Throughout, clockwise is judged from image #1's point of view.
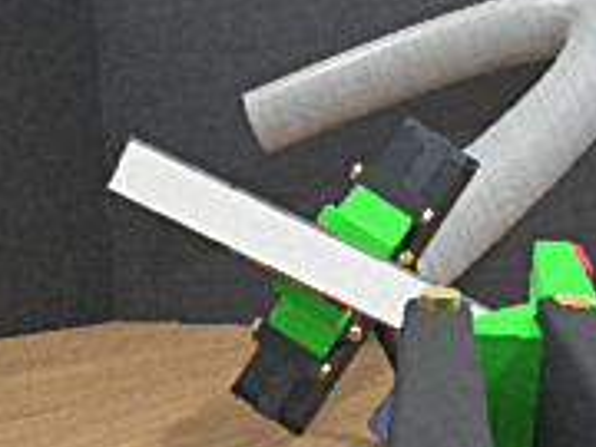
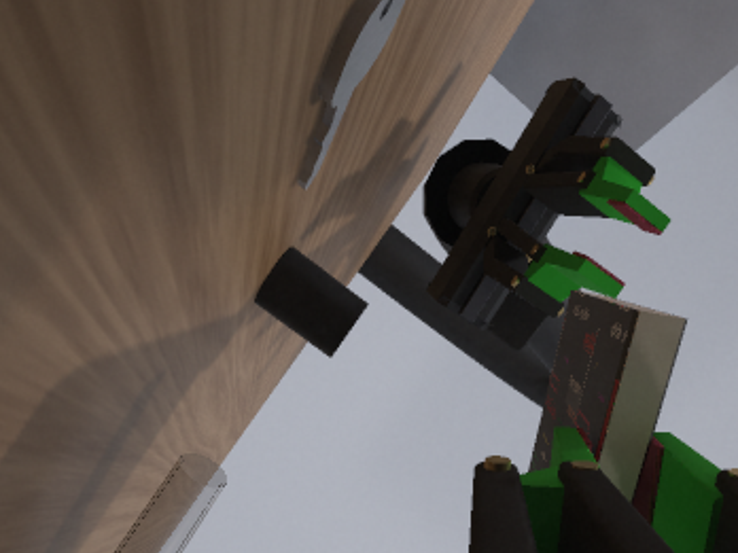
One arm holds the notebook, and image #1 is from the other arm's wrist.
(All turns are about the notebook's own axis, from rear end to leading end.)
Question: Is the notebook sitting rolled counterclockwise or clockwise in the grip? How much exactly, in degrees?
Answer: counterclockwise, 8°

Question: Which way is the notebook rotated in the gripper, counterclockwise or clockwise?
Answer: counterclockwise
